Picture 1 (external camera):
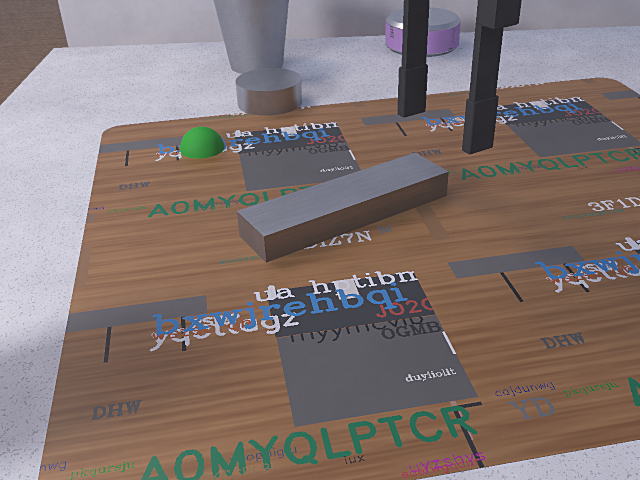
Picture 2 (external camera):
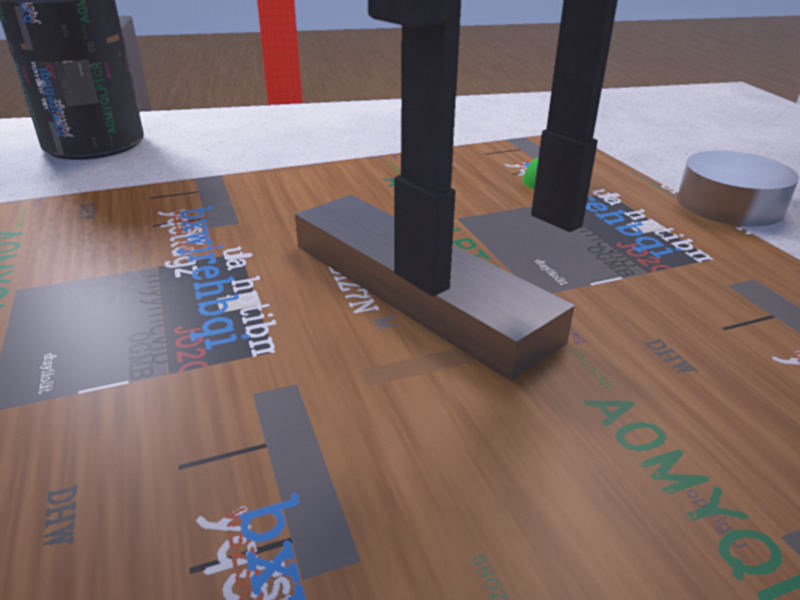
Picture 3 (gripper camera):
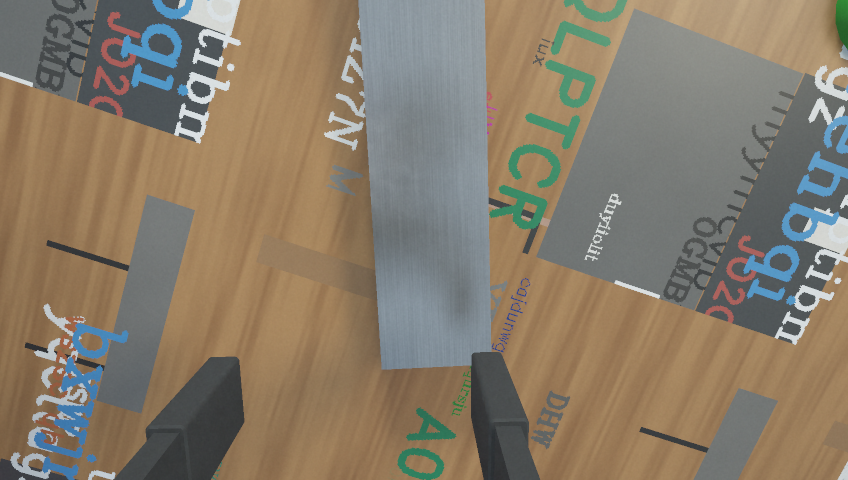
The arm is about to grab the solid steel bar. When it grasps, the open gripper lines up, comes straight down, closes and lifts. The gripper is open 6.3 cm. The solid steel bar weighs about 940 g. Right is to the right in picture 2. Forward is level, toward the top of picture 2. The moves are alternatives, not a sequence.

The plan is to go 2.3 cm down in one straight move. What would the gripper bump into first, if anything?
Nothing

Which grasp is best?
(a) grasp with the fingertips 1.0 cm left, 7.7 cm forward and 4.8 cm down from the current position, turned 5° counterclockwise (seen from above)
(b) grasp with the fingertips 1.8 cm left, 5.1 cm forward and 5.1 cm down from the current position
(b)

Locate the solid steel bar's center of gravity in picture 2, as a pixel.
[417, 272]

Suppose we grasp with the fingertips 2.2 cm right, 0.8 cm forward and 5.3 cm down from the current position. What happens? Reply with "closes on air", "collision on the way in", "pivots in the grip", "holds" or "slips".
pivots in the grip

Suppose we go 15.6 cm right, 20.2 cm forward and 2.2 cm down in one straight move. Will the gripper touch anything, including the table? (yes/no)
no

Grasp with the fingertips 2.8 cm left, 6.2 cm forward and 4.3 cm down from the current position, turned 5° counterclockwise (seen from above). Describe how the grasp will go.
It's held firmly, and lifts cleanly.

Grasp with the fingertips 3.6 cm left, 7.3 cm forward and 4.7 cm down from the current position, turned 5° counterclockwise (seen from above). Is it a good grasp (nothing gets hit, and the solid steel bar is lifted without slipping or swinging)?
Yes

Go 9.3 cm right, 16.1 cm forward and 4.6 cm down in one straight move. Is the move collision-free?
Yes.

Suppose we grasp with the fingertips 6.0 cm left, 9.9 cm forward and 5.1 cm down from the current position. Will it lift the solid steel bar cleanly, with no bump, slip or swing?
No

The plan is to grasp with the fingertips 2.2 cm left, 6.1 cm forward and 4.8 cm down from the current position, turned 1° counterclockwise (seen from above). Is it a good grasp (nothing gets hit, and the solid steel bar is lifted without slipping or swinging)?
Yes.
